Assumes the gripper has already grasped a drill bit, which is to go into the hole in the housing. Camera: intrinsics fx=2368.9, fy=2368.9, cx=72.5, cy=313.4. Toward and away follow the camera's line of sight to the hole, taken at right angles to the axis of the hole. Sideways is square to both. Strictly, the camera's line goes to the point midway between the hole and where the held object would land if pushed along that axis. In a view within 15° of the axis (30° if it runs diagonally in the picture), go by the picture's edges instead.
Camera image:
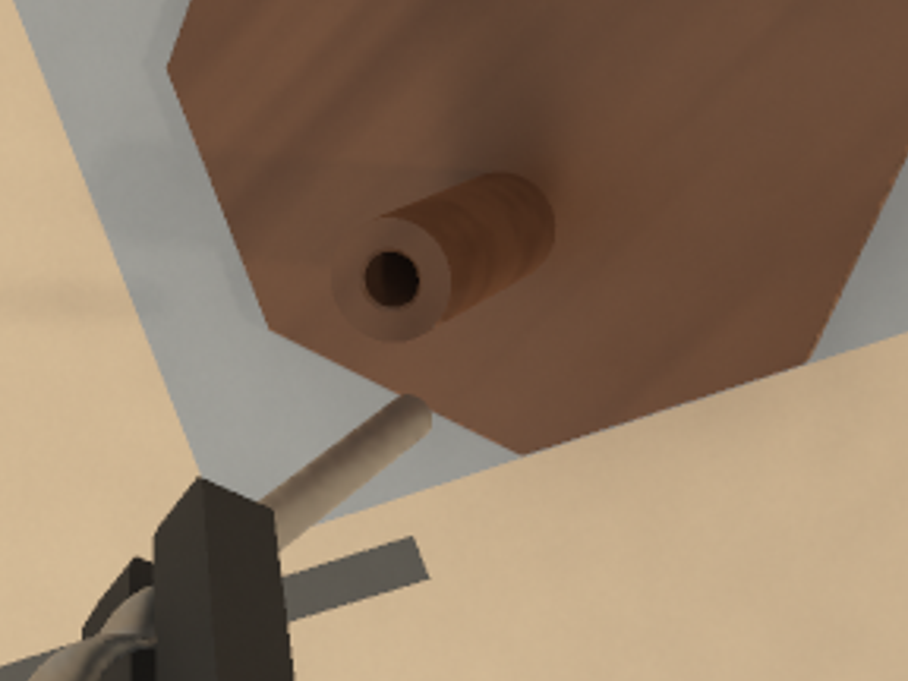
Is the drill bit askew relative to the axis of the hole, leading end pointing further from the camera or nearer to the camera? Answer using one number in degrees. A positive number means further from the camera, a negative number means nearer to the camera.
-8

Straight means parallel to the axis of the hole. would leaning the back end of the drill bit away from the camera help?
no

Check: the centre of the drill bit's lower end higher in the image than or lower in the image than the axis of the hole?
lower

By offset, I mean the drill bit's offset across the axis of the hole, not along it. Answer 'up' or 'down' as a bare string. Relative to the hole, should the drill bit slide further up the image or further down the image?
up

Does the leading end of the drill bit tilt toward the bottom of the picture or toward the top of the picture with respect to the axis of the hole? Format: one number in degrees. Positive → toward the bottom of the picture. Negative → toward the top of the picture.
-3

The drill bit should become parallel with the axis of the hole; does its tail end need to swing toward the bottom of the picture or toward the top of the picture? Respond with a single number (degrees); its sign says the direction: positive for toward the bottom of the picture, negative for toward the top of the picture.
-3
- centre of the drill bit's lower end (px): x=412, y=415
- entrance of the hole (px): x=390, y=280
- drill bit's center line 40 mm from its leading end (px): x=97, y=659
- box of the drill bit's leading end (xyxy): [390, 392, 434, 438]
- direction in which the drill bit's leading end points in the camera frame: [0.52, -0.28, 0.80]
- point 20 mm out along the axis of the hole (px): x=275, y=335

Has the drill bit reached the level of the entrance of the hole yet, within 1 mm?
yes
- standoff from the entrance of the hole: 0.3 mm
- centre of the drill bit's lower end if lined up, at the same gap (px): x=388, y=281
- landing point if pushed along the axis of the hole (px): x=414, y=414
